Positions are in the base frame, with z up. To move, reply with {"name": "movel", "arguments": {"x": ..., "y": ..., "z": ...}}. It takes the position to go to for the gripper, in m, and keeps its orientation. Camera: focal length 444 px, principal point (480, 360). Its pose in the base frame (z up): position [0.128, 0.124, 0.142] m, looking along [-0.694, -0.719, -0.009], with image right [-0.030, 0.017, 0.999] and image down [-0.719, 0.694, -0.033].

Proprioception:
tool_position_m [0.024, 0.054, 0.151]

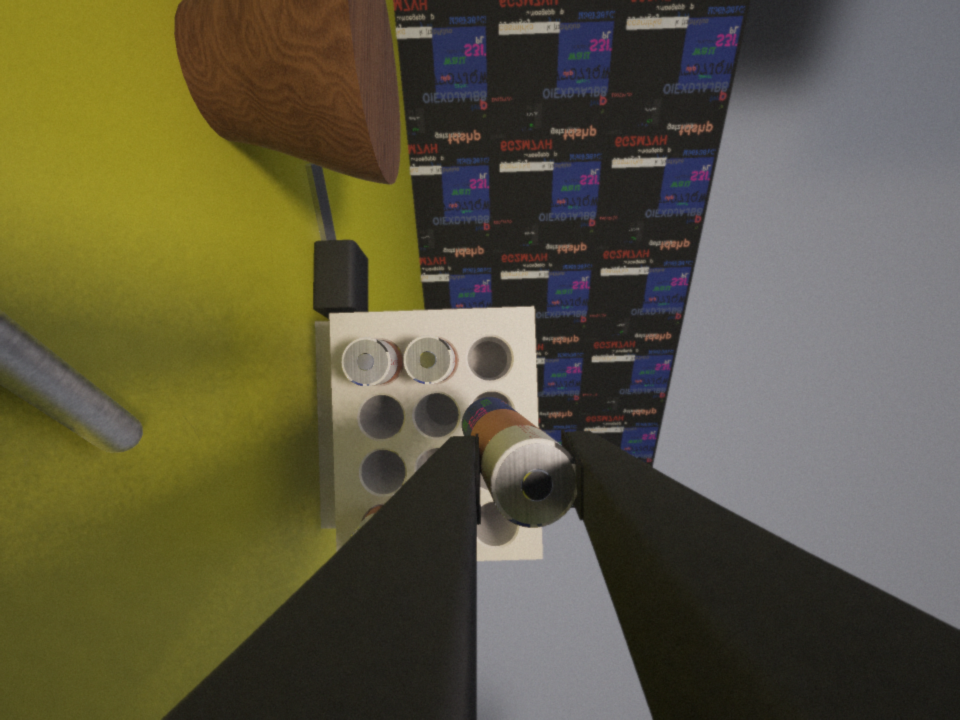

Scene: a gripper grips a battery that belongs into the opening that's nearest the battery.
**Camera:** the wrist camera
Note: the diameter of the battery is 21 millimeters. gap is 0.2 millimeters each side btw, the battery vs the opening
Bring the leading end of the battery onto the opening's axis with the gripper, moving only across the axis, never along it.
{"name": "movel", "arguments": {"x": 0.023, "y": 0.055, "z": 0.153}}
